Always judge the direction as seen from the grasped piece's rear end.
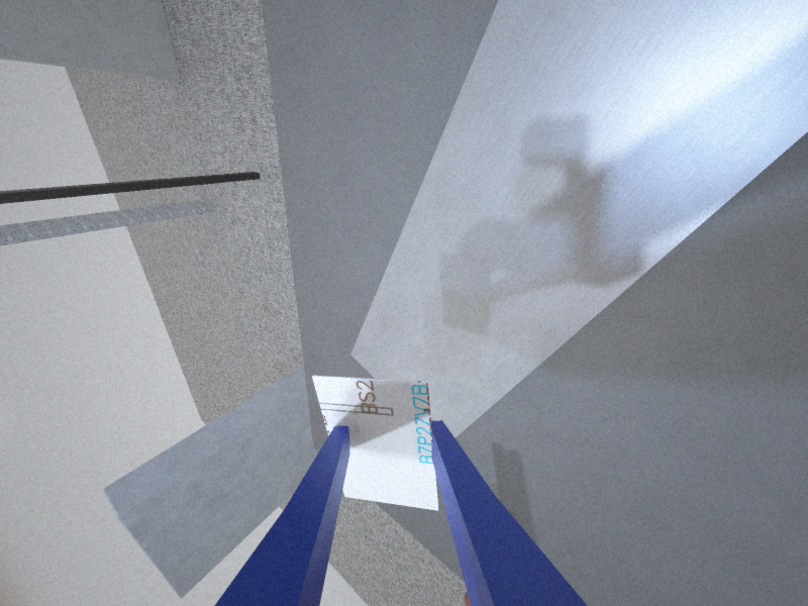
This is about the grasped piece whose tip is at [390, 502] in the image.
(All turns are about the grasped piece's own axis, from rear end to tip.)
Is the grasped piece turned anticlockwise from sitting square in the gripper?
No
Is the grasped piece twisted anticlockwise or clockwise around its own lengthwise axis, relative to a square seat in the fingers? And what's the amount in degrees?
16° clockwise
